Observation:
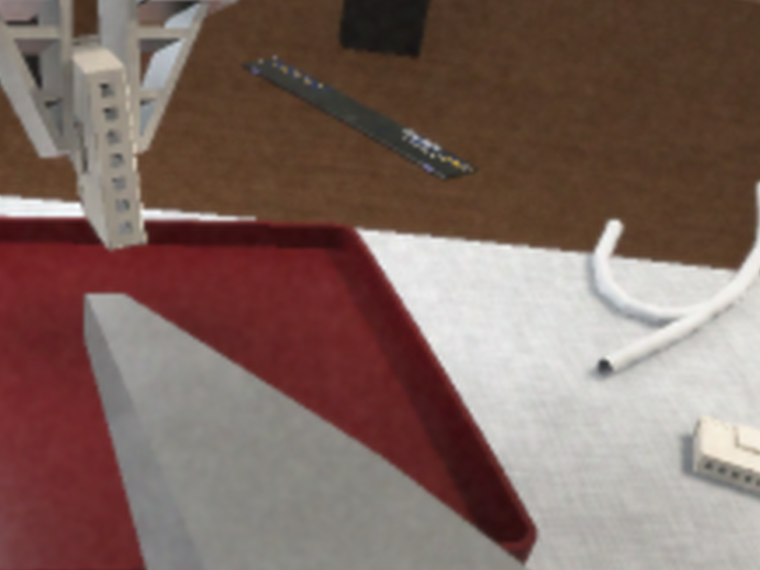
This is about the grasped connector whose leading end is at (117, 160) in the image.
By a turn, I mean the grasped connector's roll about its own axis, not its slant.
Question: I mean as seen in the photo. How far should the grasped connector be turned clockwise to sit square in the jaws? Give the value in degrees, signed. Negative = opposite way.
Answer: +11
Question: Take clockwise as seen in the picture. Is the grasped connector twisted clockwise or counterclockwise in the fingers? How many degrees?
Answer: Counterclockwise, 11 degrees
